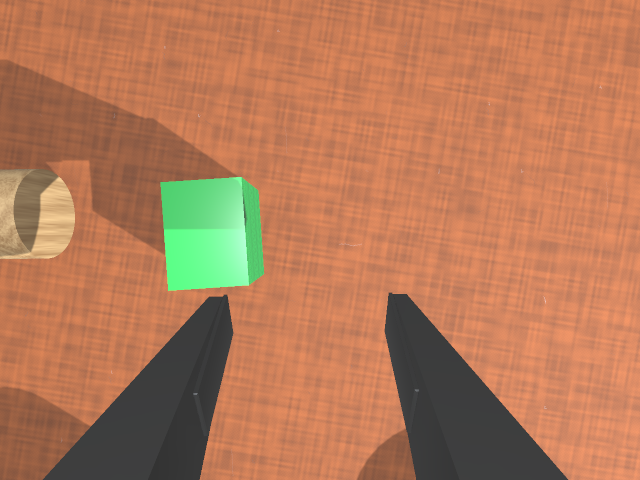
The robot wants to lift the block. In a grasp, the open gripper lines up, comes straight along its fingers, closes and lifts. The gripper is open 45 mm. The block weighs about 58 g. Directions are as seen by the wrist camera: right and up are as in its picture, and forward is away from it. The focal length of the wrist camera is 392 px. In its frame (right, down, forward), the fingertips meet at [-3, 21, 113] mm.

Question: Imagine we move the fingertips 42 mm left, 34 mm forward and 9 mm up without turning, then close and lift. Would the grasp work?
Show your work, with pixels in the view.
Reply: Open fingertips: [139, 274] and [259, 272]
Their height above the table: 56 mm
Way in: clear.
Between the pads: nothing. They close 6 mm short of it.
Answer: No.

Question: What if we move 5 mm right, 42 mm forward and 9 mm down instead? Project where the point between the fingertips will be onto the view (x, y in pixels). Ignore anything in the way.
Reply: [325, 314]

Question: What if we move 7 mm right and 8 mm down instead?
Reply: [333, 339]

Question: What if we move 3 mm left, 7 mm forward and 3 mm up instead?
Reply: [298, 299]

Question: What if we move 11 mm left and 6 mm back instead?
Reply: [266, 317]

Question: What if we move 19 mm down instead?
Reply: [308, 378]

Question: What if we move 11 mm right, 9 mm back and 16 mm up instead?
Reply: [348, 260]

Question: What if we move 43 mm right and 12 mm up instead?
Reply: [457, 270]

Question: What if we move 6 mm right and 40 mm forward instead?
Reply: [326, 293]
